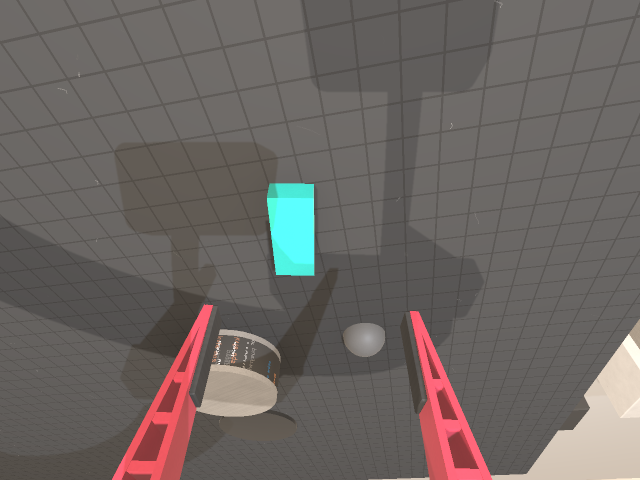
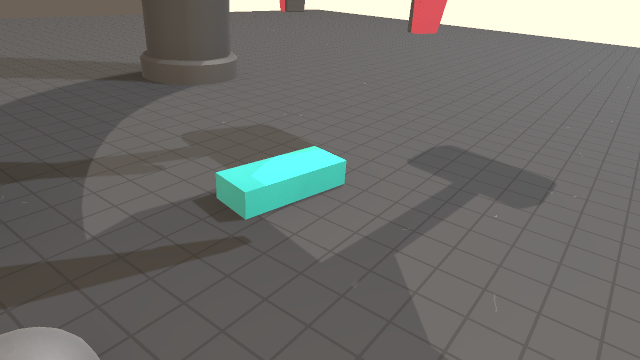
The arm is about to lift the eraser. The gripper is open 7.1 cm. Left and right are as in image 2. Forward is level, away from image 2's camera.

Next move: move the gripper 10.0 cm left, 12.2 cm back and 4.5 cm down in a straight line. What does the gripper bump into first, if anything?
Nothing
